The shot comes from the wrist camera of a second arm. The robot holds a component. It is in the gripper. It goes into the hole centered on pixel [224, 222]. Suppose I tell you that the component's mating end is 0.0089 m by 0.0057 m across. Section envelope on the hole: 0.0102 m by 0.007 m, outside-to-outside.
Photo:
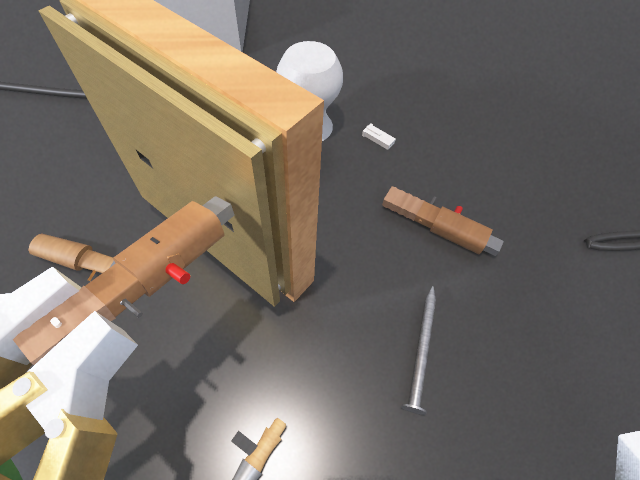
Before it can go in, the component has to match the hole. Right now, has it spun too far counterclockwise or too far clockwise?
counterclockwise

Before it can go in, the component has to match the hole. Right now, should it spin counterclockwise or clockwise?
clockwise

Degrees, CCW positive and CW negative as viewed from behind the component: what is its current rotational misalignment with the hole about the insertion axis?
15°

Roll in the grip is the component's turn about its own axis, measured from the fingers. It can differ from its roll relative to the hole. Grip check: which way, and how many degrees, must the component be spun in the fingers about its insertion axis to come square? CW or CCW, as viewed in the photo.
CW 15°

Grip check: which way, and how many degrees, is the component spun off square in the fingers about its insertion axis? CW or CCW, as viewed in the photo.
CCW 15°

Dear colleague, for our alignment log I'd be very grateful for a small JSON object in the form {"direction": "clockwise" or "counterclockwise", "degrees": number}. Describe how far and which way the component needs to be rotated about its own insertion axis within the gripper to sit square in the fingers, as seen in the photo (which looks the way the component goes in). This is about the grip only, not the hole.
{"direction": "clockwise", "degrees": 15}

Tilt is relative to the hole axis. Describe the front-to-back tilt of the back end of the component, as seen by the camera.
Leaning toward the camera

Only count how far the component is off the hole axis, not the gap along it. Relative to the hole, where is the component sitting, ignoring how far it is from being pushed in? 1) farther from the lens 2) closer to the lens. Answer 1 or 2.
2

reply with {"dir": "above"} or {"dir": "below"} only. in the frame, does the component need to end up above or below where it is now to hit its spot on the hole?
{"dir": "below"}

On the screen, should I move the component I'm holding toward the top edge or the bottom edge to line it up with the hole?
bottom

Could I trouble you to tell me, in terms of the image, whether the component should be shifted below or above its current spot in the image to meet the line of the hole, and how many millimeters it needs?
Below, 5.0 mm

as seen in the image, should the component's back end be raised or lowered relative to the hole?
it should be lowered.

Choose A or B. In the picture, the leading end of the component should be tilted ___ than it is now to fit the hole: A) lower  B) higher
B
